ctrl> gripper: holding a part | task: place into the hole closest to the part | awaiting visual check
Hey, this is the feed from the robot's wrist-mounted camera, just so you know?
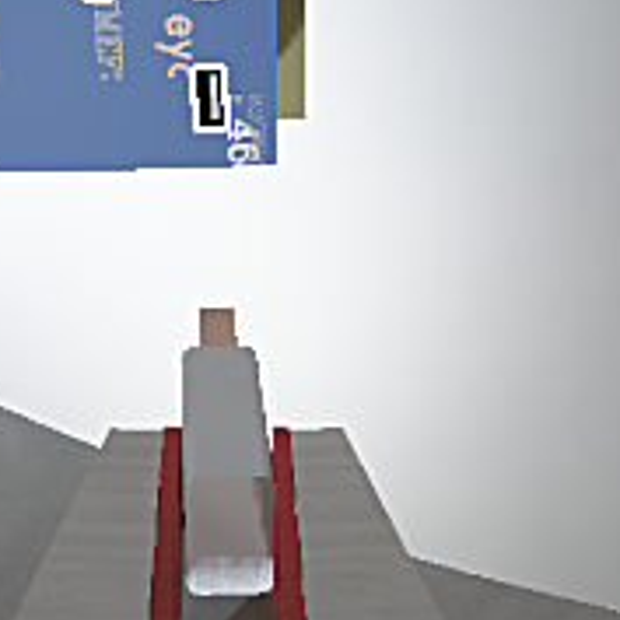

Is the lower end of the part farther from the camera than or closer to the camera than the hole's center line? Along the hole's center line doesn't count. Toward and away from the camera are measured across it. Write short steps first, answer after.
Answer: Leading end at (216, 347), hole at (210, 99)
Gap along the axis ≈ 86.6 mm
Pushed straight in, it lands at (200, 90)
Its miss has a component of 9.6 px closer to the camera
Scale that way ≈ 4.66 px/mm
Offset = 9.6 / 4.66 = 2.1 mm
=> closer
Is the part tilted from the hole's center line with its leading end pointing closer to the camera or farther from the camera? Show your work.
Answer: Leading end at (216, 347)
30 mm back along its center line: (226, 499)
If it were straight, that would be at (227, 517)
The difference has a component of 17.4 px closer to the camera
At about 6.92 px/mm, that's 17.4 / 6.92 = 2.5 mm
Its tail end leans asin(2.5 / 30) = 5° that way, so its leading end points farther from the camera
=> farther
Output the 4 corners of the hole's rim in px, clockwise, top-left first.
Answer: (196, 69), (222, 68), (223, 127), (198, 128)
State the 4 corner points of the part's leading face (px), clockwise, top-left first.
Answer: (196, 305), (234, 305), (234, 387), (198, 388)
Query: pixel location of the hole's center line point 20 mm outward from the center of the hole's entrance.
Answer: (213, 140)
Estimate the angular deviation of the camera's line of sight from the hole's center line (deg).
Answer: 22°
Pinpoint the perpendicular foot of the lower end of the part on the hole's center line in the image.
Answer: (231, 359)
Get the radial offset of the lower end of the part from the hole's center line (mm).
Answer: 2.7 mm
